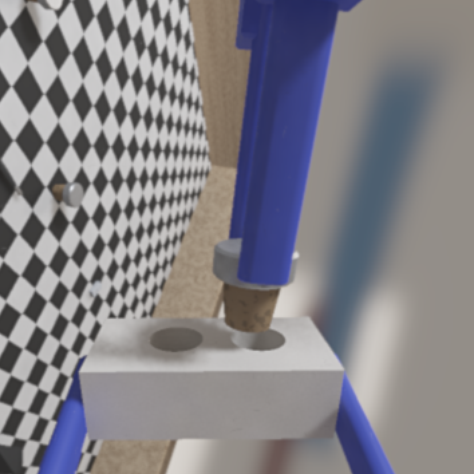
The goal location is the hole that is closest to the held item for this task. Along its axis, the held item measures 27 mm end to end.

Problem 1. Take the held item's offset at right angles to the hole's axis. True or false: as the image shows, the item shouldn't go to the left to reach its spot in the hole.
True

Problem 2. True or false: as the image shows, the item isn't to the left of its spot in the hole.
False

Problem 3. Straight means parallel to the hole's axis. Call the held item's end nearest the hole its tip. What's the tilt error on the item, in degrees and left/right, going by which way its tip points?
3.7° left

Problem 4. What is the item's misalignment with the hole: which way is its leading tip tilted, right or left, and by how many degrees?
Left, 3.7 degrees

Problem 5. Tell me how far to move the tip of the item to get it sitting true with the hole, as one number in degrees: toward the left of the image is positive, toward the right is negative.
-3.7°

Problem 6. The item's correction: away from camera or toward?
Away from the camera.

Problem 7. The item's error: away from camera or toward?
Toward the camera.

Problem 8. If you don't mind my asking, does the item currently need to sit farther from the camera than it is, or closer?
farther
